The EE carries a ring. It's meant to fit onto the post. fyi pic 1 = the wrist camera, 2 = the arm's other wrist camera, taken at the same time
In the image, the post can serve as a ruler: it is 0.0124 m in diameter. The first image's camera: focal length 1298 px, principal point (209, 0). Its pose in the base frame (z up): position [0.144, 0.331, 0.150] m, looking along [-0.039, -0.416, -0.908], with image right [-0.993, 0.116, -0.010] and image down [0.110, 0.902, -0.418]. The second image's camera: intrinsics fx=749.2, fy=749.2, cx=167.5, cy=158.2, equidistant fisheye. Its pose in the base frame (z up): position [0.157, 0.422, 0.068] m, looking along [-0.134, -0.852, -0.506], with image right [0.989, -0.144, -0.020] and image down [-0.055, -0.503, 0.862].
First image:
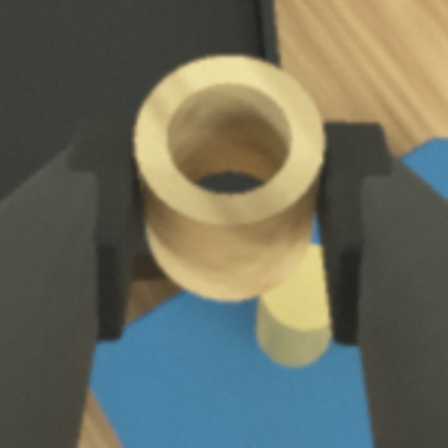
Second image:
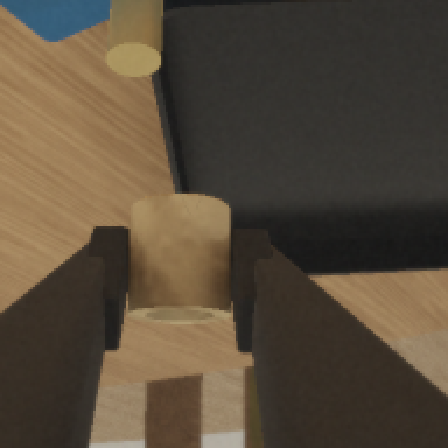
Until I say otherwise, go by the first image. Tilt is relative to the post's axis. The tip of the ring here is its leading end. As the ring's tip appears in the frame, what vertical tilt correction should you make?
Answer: Tip tilted up
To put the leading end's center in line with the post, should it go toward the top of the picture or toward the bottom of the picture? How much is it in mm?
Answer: 0.5 mm up
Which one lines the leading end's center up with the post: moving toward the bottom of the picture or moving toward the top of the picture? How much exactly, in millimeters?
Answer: 0.5 mm up
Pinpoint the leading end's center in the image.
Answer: (229, 221)
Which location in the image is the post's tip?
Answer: (304, 285)
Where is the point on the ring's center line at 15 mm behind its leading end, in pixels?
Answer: (229, 164)
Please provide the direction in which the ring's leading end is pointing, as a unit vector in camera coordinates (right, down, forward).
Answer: [0.02, 0.55, 0.84]
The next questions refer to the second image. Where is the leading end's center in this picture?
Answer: (180, 208)
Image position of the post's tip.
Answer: (133, 60)
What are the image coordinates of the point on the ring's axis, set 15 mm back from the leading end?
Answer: (179, 283)
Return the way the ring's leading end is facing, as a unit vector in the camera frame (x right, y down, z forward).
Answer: [0.01, -0.93, 0.37]
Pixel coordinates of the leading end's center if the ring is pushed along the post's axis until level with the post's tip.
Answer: (182, 58)
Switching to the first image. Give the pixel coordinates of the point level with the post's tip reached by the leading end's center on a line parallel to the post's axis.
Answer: (228, 289)
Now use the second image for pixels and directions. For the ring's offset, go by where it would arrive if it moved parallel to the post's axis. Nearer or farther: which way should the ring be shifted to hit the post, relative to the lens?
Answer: Farther
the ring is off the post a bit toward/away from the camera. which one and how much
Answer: toward, 1.2 mm
